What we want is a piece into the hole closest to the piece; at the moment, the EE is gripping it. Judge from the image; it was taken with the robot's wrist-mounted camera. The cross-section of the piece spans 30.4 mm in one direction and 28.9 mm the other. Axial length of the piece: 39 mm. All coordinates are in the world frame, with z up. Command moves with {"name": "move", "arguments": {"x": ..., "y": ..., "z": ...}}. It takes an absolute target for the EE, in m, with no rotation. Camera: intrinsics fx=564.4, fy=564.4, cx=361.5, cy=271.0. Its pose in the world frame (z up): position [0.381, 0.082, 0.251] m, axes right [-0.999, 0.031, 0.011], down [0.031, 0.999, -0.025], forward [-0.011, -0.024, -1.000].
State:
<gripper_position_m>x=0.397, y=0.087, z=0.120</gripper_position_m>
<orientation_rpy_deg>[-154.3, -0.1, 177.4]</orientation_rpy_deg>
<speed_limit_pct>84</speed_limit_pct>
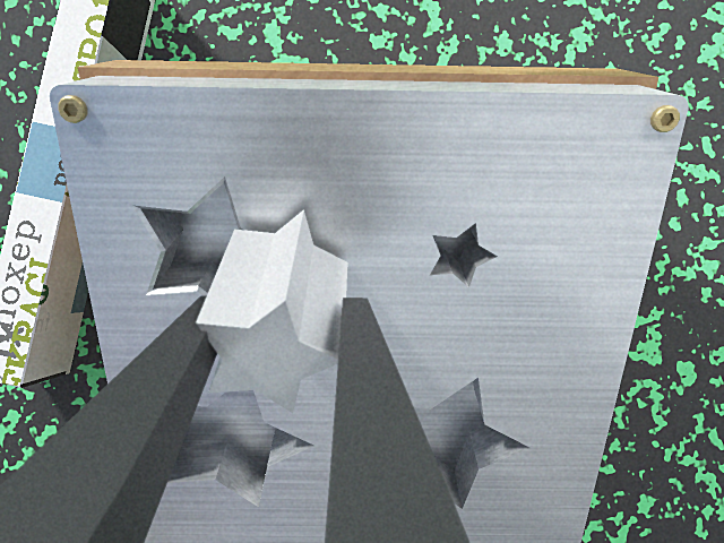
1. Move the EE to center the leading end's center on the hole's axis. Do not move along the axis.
{"name": "move", "arguments": {"x": 0.419, "y": 0.085, "z": 0.120}}
